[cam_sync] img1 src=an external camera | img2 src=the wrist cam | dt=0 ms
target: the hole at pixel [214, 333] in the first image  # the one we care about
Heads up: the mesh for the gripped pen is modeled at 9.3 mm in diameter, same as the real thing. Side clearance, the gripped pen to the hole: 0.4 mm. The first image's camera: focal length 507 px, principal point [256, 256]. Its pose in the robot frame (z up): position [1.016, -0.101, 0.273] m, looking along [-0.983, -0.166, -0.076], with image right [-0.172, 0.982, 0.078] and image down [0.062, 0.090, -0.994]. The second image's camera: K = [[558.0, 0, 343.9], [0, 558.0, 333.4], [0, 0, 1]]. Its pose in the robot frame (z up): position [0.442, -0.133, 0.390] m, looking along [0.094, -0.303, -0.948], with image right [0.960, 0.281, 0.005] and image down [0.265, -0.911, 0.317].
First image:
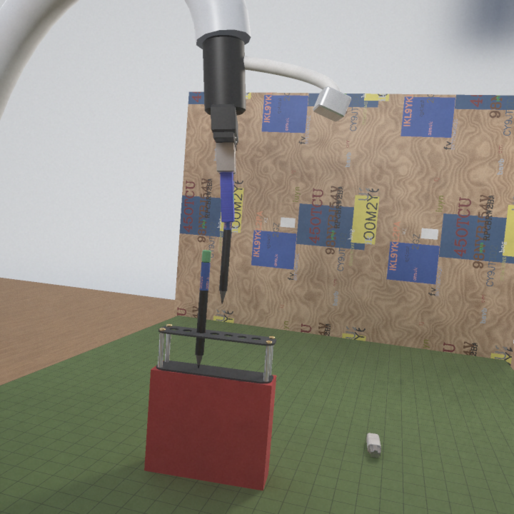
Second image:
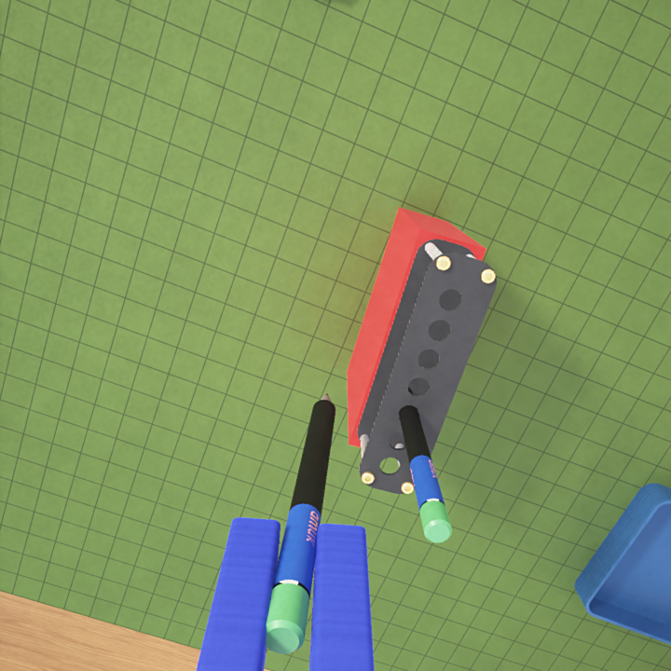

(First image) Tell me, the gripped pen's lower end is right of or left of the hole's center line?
Right

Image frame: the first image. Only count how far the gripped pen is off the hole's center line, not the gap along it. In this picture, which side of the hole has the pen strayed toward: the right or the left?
It has strayed toward the right.
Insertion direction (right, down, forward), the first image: [-0.08, 0.99, 0.08]
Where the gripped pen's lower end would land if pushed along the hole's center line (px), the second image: [328, 372]
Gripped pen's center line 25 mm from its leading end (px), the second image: [322, 421]
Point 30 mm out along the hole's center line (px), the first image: [216, 305]
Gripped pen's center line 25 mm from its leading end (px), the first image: [223, 281]
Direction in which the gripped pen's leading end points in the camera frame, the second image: [0.05, -0.31, 0.95]

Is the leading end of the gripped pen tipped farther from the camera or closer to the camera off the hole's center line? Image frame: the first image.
Closer

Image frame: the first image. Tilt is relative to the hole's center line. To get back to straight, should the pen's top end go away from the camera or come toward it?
Toward
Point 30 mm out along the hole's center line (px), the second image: [428, 416]
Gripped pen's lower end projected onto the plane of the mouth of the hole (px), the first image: [220, 325]

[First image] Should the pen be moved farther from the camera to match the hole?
No

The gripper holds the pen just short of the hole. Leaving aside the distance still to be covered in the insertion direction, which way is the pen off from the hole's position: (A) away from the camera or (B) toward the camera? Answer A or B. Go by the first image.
A
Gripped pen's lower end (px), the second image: [327, 394]

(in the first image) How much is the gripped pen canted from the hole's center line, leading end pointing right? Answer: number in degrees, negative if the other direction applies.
0
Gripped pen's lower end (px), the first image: [222, 303]
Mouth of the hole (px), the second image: [418, 387]
